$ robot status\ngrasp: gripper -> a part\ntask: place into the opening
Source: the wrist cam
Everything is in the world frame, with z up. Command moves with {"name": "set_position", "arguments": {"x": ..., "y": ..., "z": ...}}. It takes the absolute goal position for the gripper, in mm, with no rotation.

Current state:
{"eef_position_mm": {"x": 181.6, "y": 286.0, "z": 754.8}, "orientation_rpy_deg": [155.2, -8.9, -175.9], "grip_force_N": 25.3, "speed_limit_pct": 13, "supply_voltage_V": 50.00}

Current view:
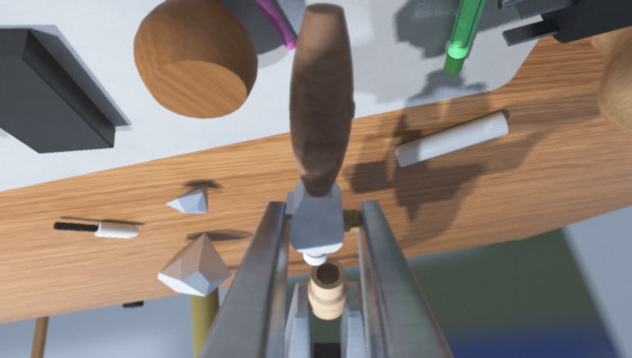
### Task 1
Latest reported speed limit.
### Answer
13%
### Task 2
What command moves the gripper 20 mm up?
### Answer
{"name": "set_position", "arguments": {"x": 181.6, "y": 286.0, "z": 774.8}}
